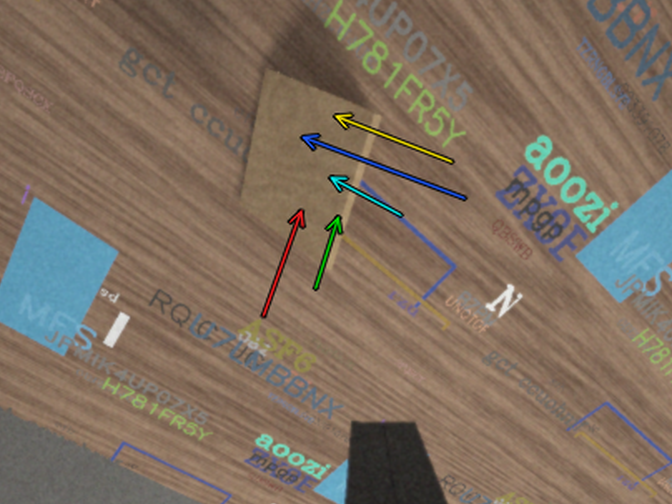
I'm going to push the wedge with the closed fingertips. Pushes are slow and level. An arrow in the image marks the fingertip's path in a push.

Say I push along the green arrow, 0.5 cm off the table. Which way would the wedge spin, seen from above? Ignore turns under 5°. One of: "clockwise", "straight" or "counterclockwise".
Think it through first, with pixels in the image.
The push goes from (315, 288) to (338, 217).
In the image, it goes mostly up.
The center of mass is at (315, 170). Projected to the push's height, it's at (316, 166).
The push's line passes right of the center of mass.
Pushing up, right of the center of mass, turns it counterclockwise.
Answer: counterclockwise
